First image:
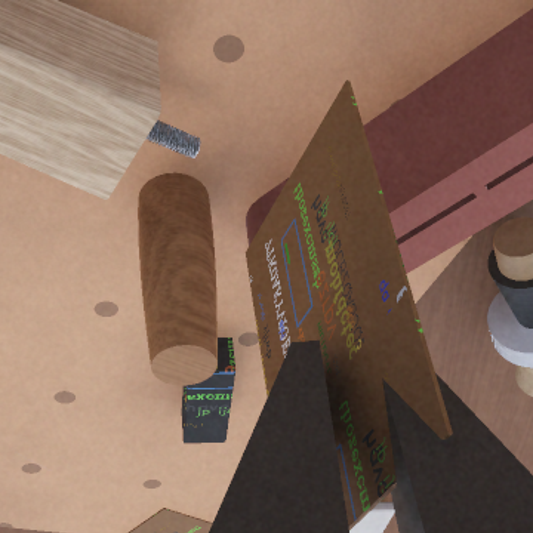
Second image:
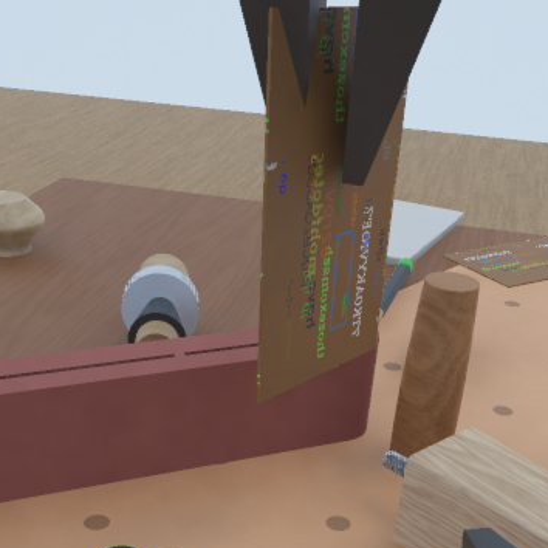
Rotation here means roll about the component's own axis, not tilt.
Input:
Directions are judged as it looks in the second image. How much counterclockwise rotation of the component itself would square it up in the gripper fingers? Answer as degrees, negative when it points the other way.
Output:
28
